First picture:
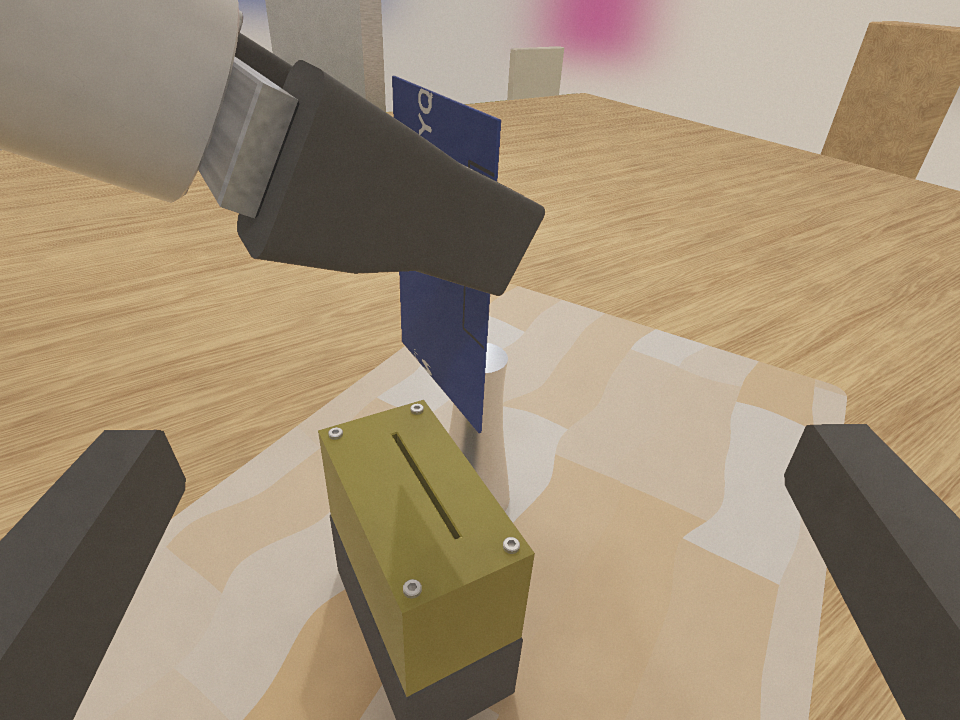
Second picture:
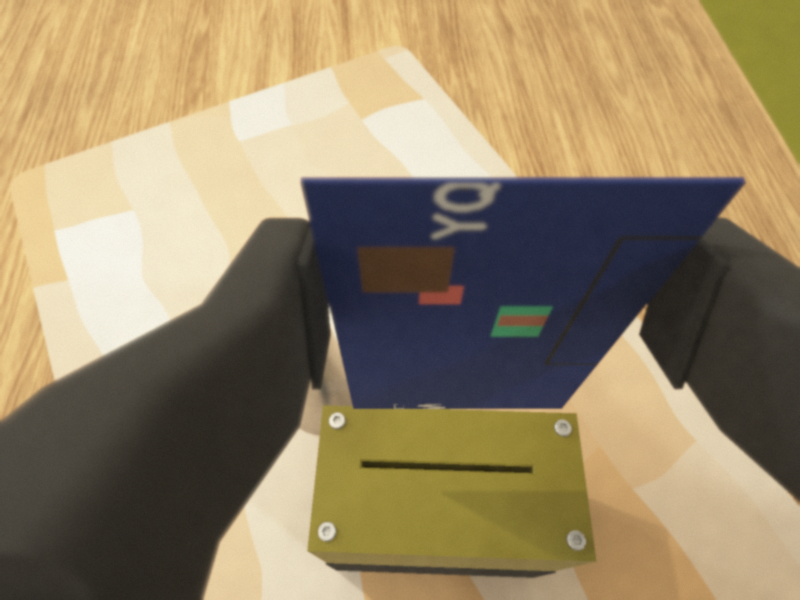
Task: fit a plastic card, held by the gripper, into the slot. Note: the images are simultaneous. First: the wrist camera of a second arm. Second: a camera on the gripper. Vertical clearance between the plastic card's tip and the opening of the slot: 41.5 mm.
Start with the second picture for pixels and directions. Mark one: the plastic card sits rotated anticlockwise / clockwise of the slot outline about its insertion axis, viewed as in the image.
anticlockwise
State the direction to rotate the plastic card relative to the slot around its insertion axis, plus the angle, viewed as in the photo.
clockwise, 2°
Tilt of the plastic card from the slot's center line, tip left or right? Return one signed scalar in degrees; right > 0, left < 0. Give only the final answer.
0
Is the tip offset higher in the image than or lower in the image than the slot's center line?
Higher
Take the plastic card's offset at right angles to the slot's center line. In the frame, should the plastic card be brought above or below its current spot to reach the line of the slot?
Below
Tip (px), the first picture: (437, 383)
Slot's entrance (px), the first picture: (422, 480)
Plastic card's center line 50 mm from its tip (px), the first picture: (438, 237)
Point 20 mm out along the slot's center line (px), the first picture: (422, 439)
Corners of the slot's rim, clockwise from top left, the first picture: (391, 434), (396, 433), (460, 535), (454, 538)
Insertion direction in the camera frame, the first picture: [-0.04, 0.82, 0.57]
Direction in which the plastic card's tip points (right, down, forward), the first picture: [-0.04, 0.82, 0.57]
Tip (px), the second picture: (457, 407)
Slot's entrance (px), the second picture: (447, 466)
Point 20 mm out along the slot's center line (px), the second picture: (452, 451)
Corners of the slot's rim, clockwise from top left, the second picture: (362, 460), (532, 466), (532, 472), (362, 467)
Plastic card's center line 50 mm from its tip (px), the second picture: (483, 317)
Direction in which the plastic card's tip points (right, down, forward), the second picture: [0.00, 0.50, 0.87]
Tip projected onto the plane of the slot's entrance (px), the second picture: (445, 448)
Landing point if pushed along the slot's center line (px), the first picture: (437, 474)
